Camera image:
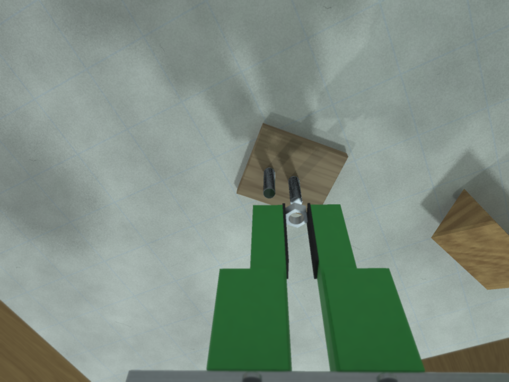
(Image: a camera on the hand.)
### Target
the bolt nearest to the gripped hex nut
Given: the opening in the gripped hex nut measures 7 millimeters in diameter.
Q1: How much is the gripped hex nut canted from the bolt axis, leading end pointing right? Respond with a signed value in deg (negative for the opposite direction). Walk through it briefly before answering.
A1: Leading end at (295, 211)
10 mm back along its center line: (296, 225)
If it were straight, that would be at (297, 223)
The difference has a component of 0.6 px left
At about 2.3 px/mm, that's 0.6 / 2.3 = 0.3 mm
Its tail end leans asin(0.3 / 10) = 2° that way, so its leading end points right
=> +2
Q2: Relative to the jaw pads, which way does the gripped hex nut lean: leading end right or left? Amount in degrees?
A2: 1° right
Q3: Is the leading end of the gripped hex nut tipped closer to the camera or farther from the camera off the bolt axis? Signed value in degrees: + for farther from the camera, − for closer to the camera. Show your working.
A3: Leading end at (295, 211)
10 mm back along its center line: (296, 225)
If it were straight, that would be at (297, 223)
The difference has a component of 2.1 px farther from the camera
At about 1.89 px/mm, that's 2.1 / 1.89 = 1.1 mm
Its tail end leans asin(1.1 / 10) = 6° that way, so its leading end points closer to the camera
=> -6
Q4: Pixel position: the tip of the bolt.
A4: (296, 202)
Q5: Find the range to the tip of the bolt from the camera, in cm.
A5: 17.5 cm
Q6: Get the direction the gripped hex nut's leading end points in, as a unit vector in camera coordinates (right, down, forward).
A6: [0.05, -0.59, 0.81]
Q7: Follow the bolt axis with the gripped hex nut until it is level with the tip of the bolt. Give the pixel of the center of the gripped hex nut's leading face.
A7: (294, 202)
